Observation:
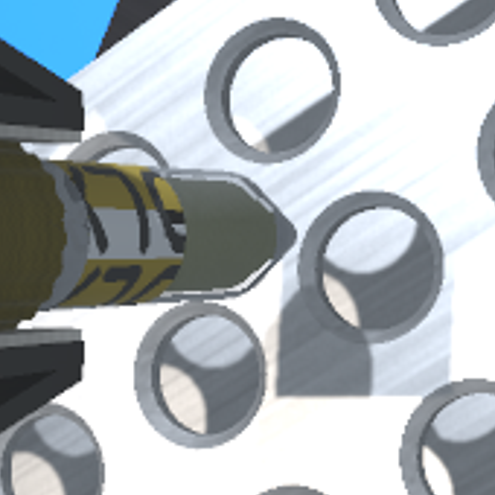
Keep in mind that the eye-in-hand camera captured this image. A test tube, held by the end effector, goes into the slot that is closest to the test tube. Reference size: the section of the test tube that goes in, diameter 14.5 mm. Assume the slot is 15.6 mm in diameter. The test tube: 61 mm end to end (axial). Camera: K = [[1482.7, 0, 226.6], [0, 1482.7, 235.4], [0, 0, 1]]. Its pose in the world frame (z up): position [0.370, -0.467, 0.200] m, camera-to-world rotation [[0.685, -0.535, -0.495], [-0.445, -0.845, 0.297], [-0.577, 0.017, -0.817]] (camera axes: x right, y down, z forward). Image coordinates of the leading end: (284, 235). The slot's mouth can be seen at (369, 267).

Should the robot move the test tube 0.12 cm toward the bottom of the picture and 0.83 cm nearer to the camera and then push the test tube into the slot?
No. Tilt the test tube's rear end 8° toward the top of the picture and 8° nearer to the camera, pivoting on its leading end. Then make that move, and guide it straight in.
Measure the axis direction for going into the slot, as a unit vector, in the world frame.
[-0.22, 0.00, -0.98]
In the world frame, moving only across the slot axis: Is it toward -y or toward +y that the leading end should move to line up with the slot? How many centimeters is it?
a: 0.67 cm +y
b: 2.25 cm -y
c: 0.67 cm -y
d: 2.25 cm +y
c
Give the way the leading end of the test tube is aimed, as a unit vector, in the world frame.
[-0.02, -0.01, -1.00]
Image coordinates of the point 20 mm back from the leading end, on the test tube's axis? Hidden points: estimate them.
(186, 235)
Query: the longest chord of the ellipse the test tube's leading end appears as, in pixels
30
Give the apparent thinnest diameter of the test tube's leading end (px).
25
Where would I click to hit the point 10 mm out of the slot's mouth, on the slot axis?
(341, 260)
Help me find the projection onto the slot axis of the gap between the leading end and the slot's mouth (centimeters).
0.87
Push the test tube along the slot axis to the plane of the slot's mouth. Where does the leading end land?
(310, 242)
